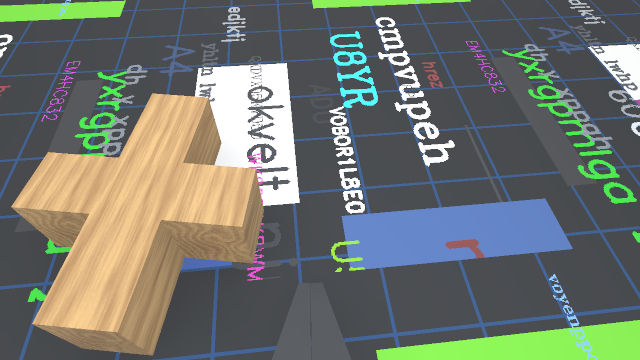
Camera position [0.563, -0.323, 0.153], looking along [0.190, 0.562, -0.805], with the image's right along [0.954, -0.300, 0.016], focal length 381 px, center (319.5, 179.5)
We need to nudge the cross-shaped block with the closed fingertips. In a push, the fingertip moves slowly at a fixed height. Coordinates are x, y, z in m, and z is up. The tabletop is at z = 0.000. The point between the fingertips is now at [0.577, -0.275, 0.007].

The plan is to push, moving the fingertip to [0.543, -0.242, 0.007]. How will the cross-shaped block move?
It slides, and turns counterclockwise by about 5° (seen from above).

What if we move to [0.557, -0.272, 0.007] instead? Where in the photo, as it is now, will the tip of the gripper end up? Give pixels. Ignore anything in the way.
[258, 307]

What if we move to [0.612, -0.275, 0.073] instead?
[438, 174]
